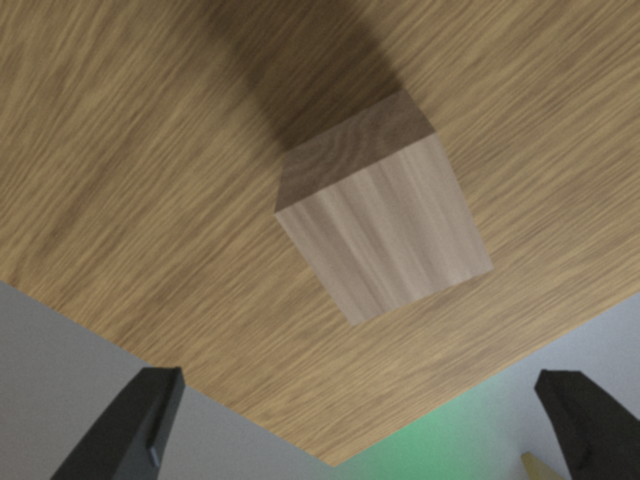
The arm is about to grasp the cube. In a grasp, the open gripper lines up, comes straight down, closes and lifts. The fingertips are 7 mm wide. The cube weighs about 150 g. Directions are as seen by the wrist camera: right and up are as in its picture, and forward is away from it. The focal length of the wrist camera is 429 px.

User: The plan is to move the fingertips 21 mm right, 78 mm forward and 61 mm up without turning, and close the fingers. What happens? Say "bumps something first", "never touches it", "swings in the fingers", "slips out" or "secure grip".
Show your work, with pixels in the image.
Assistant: Open fingertips: [292, 169] and [491, 171]
Their height above the table: 32 mm
Way in: a finger hits the cube at [287, 210].
Answer: bumps something first
